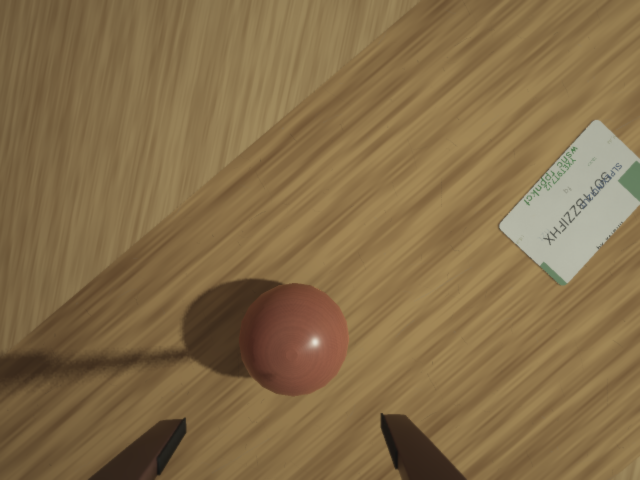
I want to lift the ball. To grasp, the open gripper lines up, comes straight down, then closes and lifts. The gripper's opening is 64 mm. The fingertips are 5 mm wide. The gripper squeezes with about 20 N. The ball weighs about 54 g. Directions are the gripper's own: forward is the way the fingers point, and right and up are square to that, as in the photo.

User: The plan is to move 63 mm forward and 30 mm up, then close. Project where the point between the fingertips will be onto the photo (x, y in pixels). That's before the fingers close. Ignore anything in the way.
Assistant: [292, 297]

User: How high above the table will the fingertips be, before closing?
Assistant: 37 mm

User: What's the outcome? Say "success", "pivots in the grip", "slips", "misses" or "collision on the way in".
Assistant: slips

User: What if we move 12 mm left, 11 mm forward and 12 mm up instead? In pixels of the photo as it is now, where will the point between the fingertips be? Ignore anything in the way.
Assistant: [252, 374]

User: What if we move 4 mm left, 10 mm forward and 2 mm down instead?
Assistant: [275, 415]

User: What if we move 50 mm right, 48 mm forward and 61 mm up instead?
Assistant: [400, 234]
